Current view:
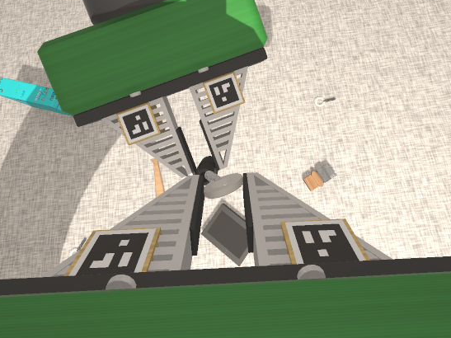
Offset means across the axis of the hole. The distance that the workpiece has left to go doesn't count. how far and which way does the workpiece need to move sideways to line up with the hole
2.8 mm left
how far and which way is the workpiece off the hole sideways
2.8 mm right
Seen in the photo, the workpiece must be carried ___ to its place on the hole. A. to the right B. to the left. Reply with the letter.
B
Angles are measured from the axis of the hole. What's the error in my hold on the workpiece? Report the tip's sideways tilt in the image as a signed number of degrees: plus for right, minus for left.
-18.1°
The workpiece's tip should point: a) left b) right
b
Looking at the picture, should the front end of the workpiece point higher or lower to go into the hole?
higher
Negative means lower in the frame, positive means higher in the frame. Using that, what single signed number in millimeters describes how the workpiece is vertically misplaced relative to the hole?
+3.6 mm
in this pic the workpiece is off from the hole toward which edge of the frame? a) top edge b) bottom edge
a
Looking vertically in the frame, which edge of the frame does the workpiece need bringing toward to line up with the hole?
The bottom edge
